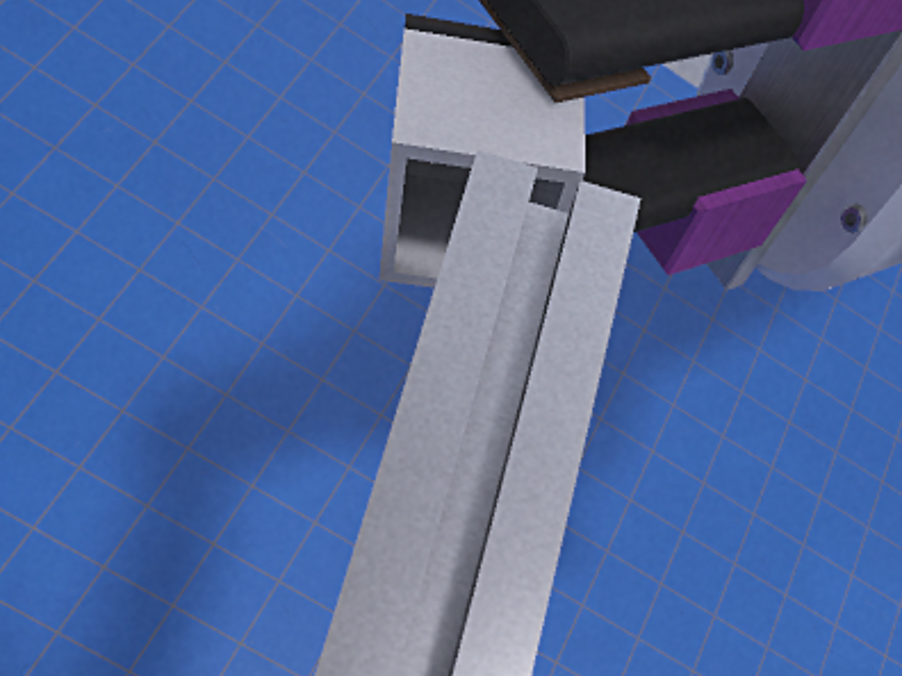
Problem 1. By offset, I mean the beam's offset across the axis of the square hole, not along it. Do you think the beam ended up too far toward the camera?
Yes
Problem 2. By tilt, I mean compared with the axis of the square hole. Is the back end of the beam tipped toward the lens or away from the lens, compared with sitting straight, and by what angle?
Away from the lens, 3.7°
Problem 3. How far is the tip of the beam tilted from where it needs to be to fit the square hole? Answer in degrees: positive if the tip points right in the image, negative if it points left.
+11.3°
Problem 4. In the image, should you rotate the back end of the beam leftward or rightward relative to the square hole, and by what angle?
Rightward, 11.3°
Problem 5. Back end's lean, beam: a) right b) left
b
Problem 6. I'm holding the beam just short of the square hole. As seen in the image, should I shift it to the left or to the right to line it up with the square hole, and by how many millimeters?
To the left, 9.0 mm
